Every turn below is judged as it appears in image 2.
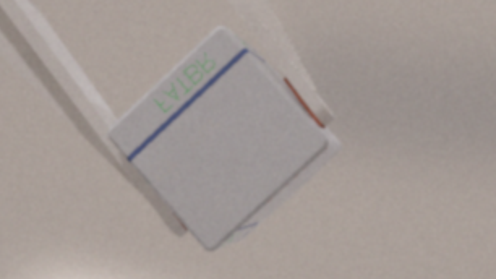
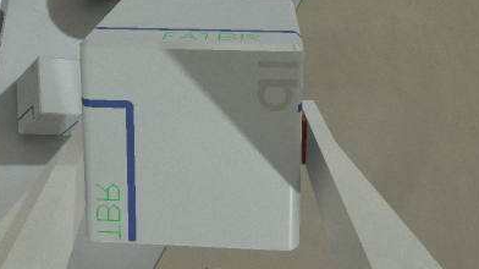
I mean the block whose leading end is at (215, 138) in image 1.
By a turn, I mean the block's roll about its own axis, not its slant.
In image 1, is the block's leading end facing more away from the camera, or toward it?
Toward
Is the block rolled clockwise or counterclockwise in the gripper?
Clockwise
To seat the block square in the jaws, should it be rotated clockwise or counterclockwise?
Counterclockwise
